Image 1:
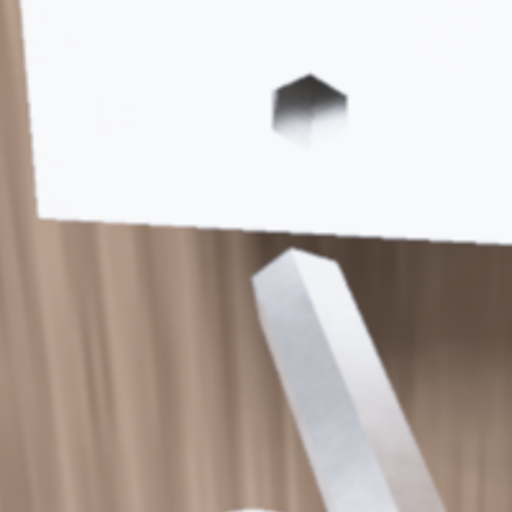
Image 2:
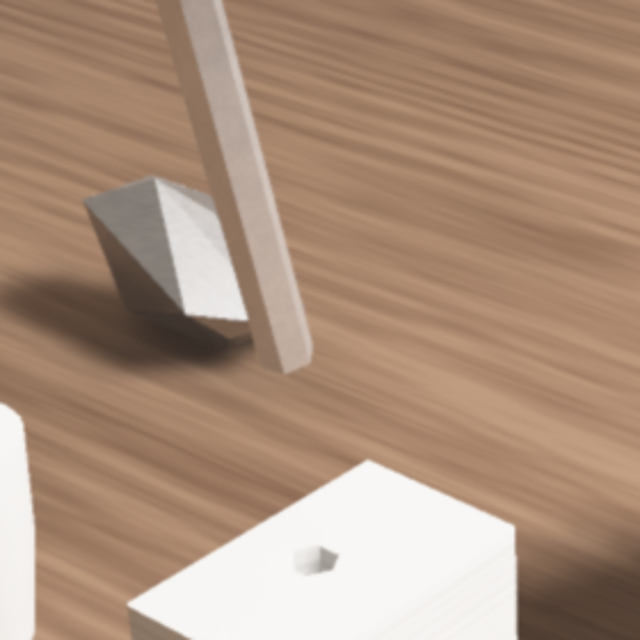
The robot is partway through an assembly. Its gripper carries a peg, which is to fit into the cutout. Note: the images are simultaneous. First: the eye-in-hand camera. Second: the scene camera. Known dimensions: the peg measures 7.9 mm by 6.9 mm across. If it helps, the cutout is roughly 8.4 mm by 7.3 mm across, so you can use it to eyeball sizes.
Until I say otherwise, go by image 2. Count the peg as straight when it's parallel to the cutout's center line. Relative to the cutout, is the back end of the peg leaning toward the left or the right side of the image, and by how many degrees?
Toward the left side, 8 degrees

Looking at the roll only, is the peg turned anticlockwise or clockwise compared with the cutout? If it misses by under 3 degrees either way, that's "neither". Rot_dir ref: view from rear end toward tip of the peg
Anticlockwise

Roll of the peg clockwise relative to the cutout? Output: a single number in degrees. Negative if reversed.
-8

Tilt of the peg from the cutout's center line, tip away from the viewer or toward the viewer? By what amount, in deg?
Away, 9 degrees

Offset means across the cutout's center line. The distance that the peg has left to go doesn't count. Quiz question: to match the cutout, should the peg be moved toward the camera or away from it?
Toward it

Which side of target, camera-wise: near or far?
Far.

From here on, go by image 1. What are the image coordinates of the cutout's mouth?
x=310, y=113

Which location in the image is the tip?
x=298, y=291

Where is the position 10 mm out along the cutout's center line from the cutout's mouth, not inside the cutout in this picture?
x=306, y=155

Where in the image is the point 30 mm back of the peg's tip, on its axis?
x=374, y=483

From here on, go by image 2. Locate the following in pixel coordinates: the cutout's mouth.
x=312, y=560

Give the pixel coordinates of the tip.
x=287, y=356

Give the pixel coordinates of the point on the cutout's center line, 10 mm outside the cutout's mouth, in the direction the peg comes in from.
x=308, y=503

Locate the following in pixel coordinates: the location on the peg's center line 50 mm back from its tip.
x=200, y=44

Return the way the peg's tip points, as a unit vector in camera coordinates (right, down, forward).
[0.08, 0.70, 0.71]

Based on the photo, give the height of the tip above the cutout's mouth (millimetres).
34.0 mm

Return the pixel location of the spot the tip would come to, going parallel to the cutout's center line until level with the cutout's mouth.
x=303, y=557

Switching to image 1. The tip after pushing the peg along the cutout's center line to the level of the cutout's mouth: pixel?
x=312, y=129

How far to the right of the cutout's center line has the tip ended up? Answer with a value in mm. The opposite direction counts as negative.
+0.4
